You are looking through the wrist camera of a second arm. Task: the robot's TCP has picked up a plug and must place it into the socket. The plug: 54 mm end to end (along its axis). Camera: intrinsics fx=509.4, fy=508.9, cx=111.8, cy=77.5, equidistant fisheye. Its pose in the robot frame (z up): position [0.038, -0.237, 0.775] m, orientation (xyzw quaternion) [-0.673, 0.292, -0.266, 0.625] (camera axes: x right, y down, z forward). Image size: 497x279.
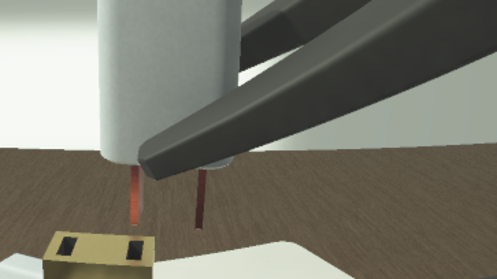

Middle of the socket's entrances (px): [100, 248]
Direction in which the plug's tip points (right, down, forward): [0.01, 0.96, 0.27]
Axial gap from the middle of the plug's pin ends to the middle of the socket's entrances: 1.2 mm
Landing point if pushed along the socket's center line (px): [167, 225]
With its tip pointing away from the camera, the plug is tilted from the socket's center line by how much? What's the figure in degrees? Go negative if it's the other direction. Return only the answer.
6
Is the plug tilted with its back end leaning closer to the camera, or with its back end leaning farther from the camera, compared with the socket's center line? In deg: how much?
6 deg closer
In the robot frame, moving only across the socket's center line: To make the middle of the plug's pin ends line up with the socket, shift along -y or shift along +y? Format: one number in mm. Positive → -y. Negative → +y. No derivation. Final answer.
-3.1
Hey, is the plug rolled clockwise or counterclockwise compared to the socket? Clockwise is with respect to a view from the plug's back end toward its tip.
Clockwise
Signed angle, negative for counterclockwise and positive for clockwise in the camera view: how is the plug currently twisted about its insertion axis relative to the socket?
5°
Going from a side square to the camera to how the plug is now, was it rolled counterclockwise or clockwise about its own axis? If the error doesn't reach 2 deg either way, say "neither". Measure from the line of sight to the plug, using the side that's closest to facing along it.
Clockwise
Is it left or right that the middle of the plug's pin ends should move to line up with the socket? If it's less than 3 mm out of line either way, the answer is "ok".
Left
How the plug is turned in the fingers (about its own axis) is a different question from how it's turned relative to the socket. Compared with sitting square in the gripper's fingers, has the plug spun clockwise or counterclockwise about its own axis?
Clockwise
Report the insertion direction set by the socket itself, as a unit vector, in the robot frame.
[0.06, 0.07, -1.00]
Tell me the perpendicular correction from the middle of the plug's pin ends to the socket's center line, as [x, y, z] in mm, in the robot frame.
[-16.2, 3.1, -0.7]
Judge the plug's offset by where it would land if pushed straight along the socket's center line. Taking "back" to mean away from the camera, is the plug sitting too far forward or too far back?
too far back
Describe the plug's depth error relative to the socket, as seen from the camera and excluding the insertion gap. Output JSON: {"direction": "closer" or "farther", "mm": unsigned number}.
{"direction": "farther", "mm": 10.3}
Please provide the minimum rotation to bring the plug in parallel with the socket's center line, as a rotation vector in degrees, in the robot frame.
[-4, 5, 0]
